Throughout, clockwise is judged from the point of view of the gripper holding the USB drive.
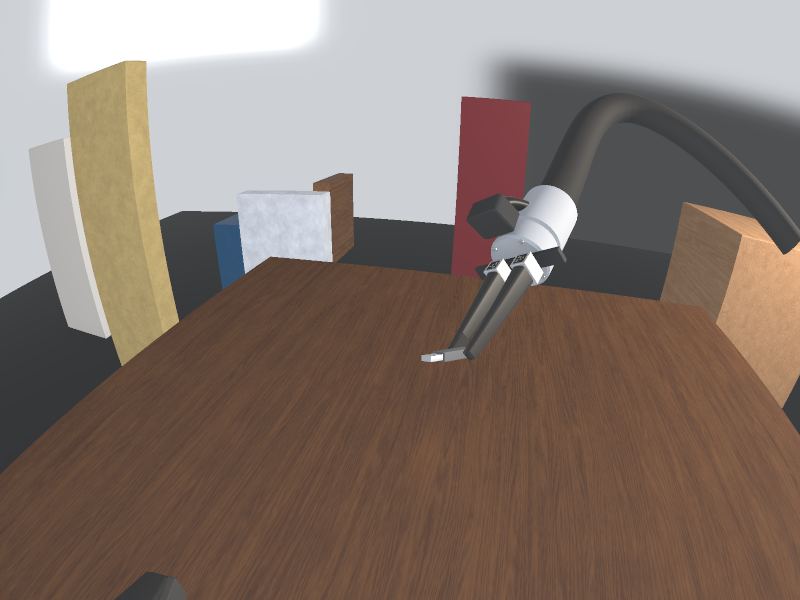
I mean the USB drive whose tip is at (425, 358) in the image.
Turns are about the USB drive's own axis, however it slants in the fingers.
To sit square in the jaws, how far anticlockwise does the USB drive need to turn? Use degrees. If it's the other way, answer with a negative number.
-4.6
